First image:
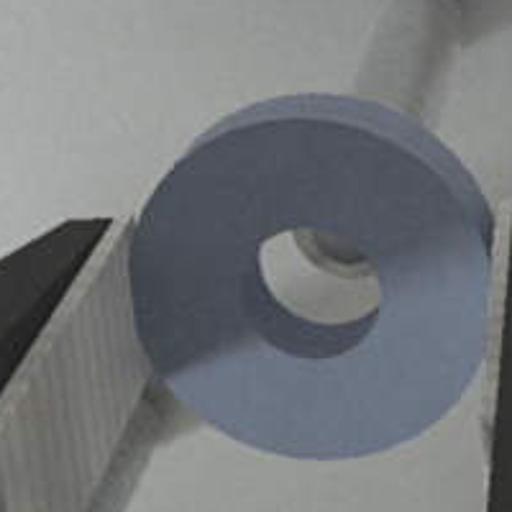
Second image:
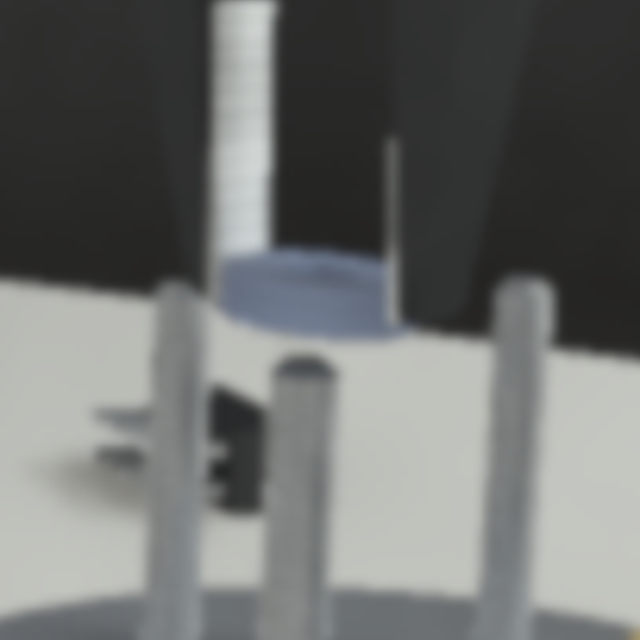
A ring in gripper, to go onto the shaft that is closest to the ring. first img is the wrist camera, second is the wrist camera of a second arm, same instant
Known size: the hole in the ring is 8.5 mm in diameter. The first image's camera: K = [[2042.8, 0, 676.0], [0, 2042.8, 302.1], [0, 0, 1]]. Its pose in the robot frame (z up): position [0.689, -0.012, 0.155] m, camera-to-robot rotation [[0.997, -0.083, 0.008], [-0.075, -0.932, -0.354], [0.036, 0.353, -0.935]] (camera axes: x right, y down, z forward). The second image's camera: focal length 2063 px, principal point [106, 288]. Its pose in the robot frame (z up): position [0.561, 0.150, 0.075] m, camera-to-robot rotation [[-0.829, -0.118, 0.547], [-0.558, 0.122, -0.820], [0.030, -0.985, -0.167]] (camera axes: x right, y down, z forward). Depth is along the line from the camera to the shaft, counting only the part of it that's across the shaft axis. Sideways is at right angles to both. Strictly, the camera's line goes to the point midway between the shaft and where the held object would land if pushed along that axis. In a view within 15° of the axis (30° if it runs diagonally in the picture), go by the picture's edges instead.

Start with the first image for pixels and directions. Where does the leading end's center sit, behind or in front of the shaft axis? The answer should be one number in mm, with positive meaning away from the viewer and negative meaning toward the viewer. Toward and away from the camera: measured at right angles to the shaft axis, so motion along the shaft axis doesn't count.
0.9

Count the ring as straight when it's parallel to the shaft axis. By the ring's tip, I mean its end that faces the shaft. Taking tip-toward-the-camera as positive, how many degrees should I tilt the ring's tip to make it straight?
-2 degrees

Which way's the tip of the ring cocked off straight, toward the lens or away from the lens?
Toward
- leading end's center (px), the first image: [327, 261]
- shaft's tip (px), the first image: [348, 229]
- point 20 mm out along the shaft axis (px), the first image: [307, 343]
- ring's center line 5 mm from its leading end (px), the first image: [313, 290]
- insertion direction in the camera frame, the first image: [-0.04, -0.35, 0.94]
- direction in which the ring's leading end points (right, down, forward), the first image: [0.02, -0.37, 0.93]
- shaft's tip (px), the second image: [306, 358]
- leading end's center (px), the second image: [317, 320]
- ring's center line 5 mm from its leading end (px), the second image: [321, 276]
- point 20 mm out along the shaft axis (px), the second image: [314, 183]
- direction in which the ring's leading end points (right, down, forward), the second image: [-0.08, 0.98, 0.19]
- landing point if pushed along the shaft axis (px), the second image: [315, 358]
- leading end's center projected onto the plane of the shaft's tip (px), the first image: [335, 239]
